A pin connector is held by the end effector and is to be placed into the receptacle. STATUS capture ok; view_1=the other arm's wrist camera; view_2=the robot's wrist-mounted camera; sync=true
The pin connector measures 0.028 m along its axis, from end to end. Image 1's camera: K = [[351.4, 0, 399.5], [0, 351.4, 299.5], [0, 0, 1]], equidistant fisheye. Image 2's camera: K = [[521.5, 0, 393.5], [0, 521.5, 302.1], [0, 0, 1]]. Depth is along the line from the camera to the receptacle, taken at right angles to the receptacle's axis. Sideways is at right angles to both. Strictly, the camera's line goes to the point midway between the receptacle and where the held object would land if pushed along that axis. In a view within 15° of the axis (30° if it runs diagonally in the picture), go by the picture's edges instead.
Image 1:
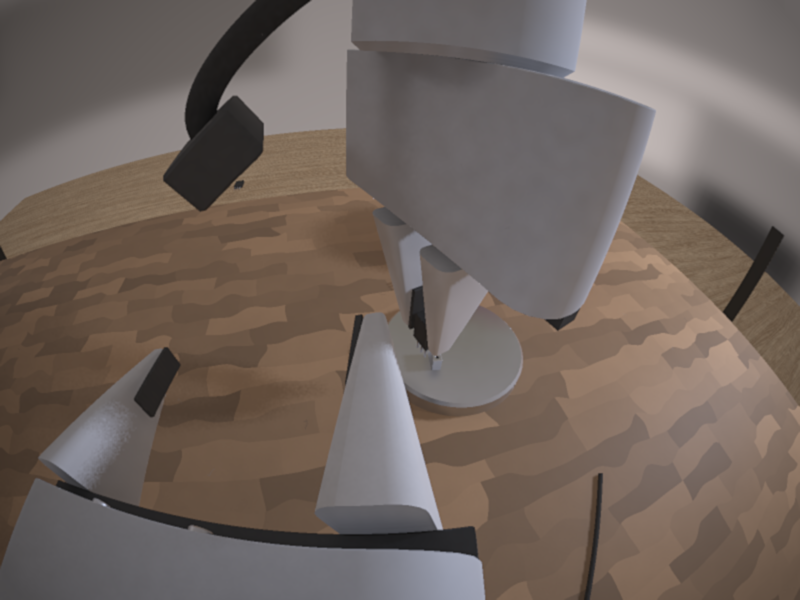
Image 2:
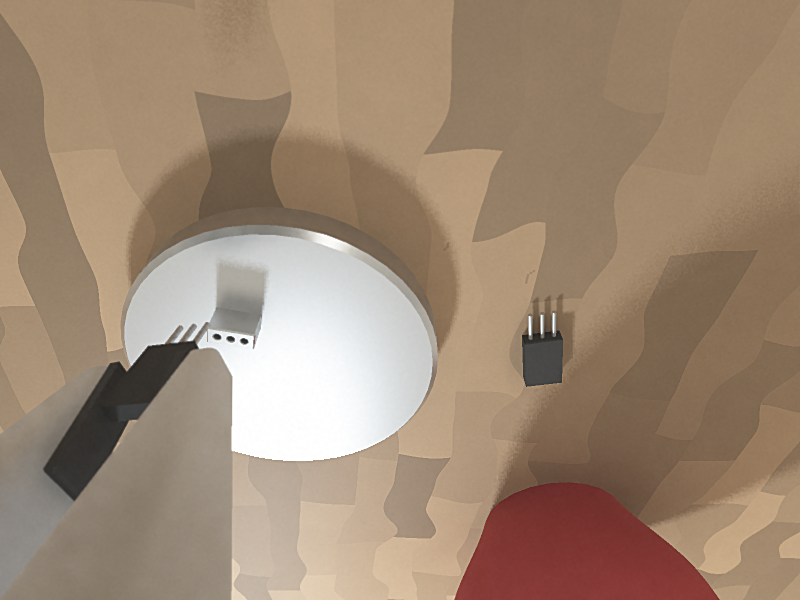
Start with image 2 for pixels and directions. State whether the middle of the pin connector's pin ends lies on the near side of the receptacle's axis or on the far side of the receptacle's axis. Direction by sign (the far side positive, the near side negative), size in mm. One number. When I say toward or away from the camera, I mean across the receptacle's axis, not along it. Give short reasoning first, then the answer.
Image 2: leading end at (194,326), receptacle at (230,339)
Image 1: leading end at (421,351), receptacle at (436,352)
Let g be the gap along the axis, d the offset away from image 2's camera, and s the offset to the right in image 2
s ≈ -9.2 mm
In image 2 it looks -0.2 mm out along the axis: 0.69 g + 0.72 d + 0.03 s = -0.2
In image 1 it looks -8.1 mm across the axis (right is positive): 1.0 d - 0.07 s = -8.1
Solving: g = 9.2 mm, d = -8.7 mm
=> -8.7

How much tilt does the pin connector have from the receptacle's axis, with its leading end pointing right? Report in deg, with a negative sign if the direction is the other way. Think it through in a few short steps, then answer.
Leading end at (194,326)
20 mm back along its center line: (151,383)
If it were straight, that would be at (163,388)
The difference has a component of 13.1 px left
At about 5.25 px/mm, that's 13.1 / 5.25 = 2.5 mm
Its rear end leans asin(2.5 / 20) = 7° that way, so its leading end points right
=> 7

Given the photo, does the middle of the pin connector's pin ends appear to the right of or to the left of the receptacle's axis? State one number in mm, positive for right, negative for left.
-9.2

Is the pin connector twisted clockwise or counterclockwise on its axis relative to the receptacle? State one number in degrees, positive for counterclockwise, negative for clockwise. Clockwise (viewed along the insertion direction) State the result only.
25
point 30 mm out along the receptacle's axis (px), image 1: (443,315)
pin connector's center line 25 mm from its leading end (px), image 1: (425,323)
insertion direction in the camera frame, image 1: [-0.06, 0.75, 0.66]
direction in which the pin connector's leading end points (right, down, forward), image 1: [-0.04, 0.67, 0.74]
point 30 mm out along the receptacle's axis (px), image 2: (195,429)
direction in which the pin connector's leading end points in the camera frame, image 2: [0.11, -0.54, 0.83]
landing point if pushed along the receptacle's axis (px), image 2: (205,302)
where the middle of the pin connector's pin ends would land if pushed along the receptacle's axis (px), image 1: (419,362)

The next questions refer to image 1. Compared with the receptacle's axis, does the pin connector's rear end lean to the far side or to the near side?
near side
